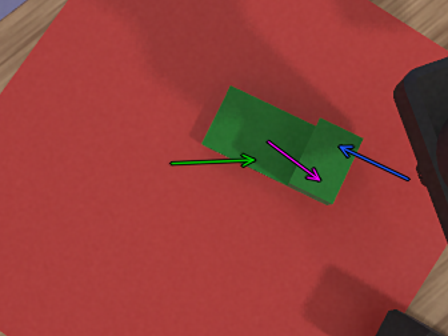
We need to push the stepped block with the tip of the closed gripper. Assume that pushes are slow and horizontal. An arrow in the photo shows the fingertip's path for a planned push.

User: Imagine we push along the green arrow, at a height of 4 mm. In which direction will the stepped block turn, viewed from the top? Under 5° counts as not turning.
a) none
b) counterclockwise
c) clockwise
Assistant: c
